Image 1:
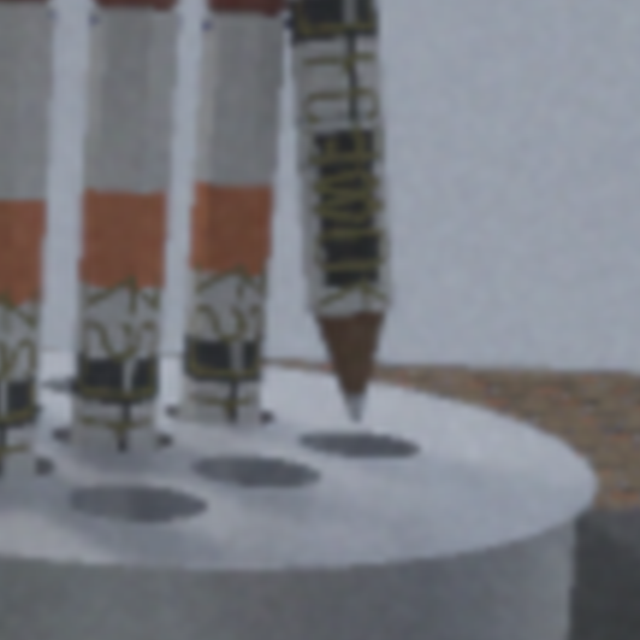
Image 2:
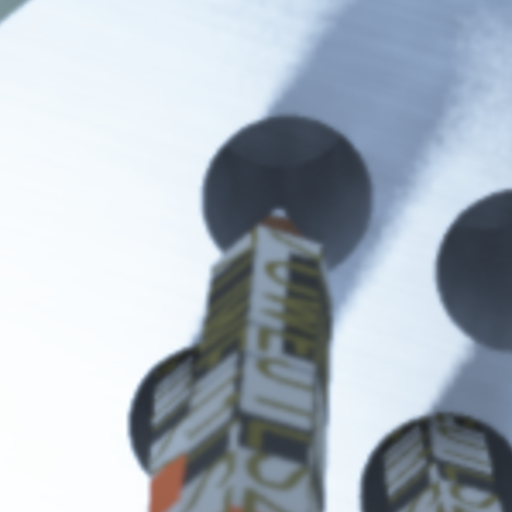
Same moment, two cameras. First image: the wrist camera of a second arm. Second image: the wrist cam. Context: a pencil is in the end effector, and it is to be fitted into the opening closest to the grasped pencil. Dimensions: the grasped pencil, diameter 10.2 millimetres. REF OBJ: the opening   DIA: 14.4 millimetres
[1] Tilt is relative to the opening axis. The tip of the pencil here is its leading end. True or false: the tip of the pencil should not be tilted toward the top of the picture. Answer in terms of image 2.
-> True
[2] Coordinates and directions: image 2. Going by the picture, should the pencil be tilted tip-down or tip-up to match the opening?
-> tip-down
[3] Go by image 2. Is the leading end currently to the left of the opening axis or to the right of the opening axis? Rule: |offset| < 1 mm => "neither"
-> neither
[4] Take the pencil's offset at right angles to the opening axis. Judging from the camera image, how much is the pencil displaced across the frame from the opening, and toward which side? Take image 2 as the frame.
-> 0.8 mm toward the left
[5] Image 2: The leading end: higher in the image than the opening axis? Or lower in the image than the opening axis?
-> Lower
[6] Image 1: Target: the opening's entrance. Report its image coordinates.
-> (359, 444)
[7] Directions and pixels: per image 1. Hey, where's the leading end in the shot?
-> (356, 422)
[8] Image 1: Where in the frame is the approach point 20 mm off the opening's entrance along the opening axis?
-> (372, 277)
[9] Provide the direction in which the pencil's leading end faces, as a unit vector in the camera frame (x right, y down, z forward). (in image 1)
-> [0.08, 0.99, 0.10]
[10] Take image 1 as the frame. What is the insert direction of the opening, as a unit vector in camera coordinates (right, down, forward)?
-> [-0.04, 0.98, 0.21]
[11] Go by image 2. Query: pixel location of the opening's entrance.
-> (287, 199)
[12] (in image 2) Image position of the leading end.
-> (278, 215)
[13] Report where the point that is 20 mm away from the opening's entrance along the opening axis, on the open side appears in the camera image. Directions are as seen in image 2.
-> (291, 265)
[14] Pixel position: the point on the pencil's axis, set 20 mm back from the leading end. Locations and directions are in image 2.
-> (269, 320)
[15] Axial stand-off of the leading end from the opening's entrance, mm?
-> 2.4 mm
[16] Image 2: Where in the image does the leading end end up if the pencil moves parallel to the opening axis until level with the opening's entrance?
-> (277, 208)
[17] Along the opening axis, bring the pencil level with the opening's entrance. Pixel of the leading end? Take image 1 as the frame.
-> (354, 442)
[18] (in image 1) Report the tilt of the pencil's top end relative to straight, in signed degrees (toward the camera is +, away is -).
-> -5°
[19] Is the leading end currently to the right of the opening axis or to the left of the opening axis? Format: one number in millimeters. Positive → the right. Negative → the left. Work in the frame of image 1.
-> -0.6
